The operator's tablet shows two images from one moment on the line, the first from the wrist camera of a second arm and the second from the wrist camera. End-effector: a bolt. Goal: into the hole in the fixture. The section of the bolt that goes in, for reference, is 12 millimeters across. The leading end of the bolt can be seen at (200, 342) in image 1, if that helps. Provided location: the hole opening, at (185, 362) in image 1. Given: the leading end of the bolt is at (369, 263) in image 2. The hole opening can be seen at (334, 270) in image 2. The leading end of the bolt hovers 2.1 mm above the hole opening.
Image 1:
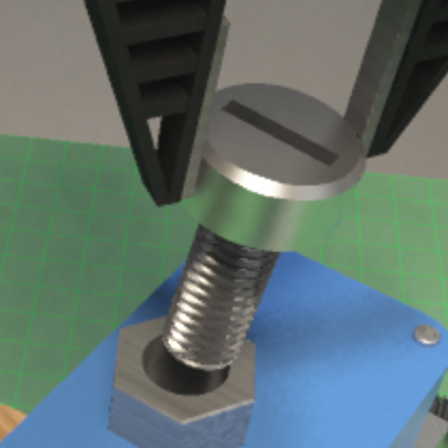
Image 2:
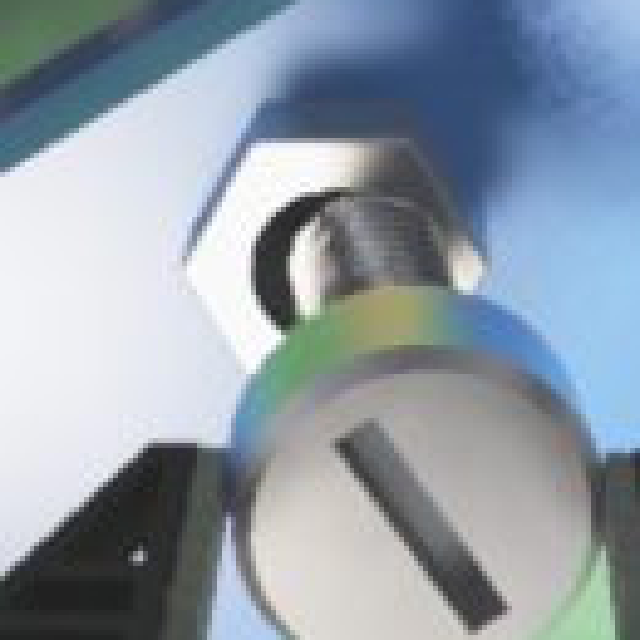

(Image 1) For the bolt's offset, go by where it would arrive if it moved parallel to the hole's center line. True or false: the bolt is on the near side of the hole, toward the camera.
False
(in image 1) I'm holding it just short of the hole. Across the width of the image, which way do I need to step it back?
To the left.
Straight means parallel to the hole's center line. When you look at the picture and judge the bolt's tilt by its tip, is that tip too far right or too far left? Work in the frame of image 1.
The tip is too far left.
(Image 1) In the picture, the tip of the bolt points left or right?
left
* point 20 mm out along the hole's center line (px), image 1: (204, 263)
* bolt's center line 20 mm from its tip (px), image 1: (237, 244)
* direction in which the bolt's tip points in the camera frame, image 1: [-0.13, 0.64, 0.75]
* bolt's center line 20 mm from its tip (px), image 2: (394, 384)
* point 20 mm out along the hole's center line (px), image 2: (323, 373)
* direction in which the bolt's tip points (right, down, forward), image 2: [-0.09, -0.24, 0.97]
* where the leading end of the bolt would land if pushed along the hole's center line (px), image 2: (370, 253)
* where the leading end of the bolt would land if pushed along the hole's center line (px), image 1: (198, 351)
